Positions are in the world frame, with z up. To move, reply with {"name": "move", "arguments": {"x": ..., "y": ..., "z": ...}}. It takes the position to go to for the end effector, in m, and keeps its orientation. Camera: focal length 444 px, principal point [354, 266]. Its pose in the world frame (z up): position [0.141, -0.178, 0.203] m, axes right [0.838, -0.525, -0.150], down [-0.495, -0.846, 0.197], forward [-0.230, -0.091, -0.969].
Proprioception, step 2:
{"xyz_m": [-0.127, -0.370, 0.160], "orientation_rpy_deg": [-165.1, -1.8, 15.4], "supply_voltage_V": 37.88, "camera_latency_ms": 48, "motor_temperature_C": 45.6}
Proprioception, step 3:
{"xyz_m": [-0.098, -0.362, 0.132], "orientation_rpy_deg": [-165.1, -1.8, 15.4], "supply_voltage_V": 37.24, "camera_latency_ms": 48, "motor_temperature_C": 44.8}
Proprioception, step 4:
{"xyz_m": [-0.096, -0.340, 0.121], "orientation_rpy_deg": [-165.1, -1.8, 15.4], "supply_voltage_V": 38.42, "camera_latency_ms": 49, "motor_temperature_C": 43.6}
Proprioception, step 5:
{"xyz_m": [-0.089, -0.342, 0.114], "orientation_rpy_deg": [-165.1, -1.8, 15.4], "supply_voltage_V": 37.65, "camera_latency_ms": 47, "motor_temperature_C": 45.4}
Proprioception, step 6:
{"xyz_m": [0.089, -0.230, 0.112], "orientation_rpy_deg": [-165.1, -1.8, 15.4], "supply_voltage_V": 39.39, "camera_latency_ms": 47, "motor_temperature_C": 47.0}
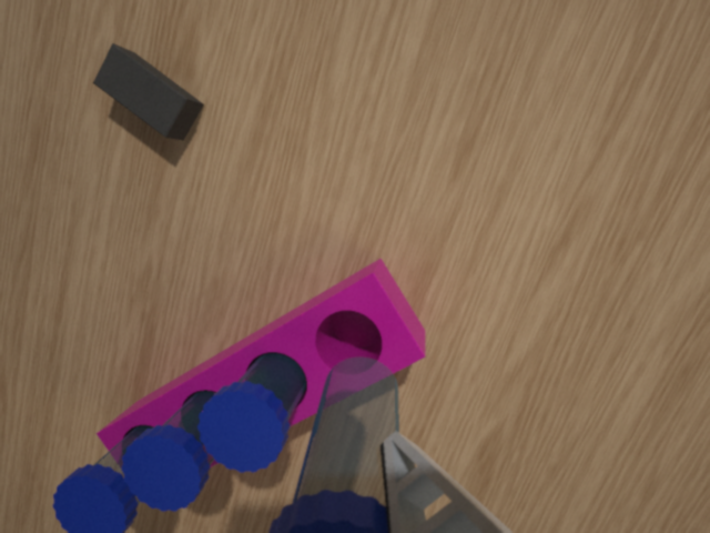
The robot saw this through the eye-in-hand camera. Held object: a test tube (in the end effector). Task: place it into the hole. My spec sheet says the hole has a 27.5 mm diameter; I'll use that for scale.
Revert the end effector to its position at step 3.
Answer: {"name": "move", "arguments": {"x": -0.098, "y": -0.362, "z": 0.132}}
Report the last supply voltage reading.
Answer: 39.39 V
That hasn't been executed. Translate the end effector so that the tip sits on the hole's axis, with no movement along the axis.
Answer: {"name": "move", "arguments": {"x": 0.083, "y": -0.222, "z": 0.112}}
